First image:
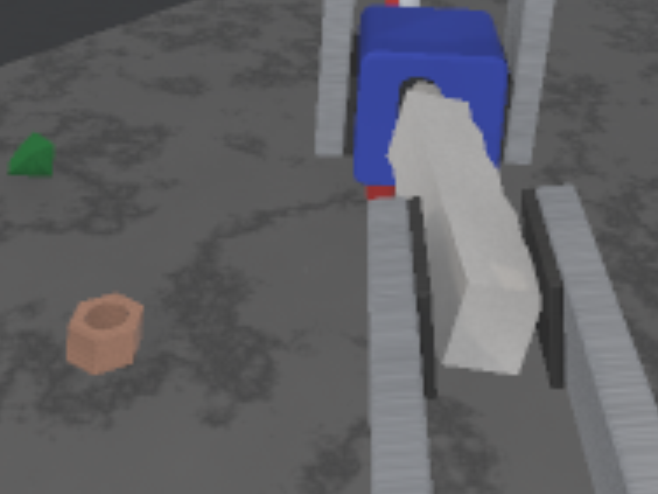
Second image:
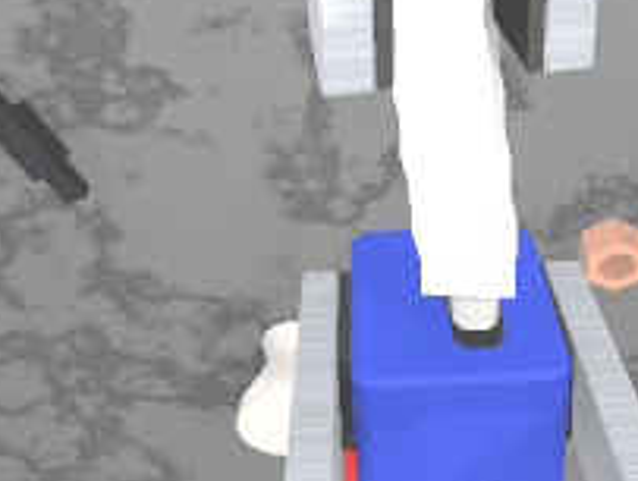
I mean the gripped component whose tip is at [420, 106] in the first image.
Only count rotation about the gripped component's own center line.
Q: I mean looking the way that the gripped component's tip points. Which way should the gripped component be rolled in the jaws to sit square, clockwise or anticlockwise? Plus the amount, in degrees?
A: 19° anticlockwise
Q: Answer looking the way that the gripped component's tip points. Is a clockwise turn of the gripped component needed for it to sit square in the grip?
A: no
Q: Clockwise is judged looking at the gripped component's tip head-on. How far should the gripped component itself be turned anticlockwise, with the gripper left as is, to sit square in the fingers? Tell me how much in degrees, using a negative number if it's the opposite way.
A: -19
